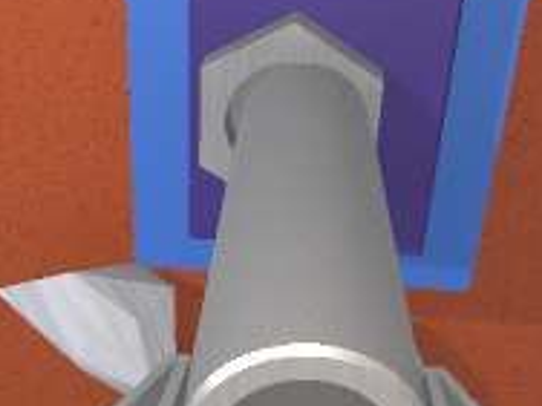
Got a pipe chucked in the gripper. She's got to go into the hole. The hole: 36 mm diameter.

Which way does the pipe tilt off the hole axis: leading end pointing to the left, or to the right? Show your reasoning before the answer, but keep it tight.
Leading end at (304, 126)
50 mm back along its center line: (304, 202)
If it were straight, that would be at (297, 208)
The difference has a component of 6.3 px to the right
At about 4.45 px/mm, that's 6.3 / 4.45 = 1.4 mm
Its tail end leans asin(1.4 / 50) = 2° that way, so its leading end points to the left
Answer: left
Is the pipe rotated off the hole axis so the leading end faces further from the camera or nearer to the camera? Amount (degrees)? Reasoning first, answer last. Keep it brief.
If it were straight, the pipe would be seen about 21° from end-on
It's seen about 20° from end-on
Its tail end leans 21 - 20 = 1° nearer to the camera, so its leading end points further from the camera
Answer: 1° further
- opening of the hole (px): (288, 125)
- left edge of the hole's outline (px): (225, 118)
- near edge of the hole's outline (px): (295, 63)
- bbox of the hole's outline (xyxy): [225, 63, 352, 183]
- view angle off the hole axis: 21°
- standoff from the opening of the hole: 4.7 mm
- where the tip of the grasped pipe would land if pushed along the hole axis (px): (305, 120)
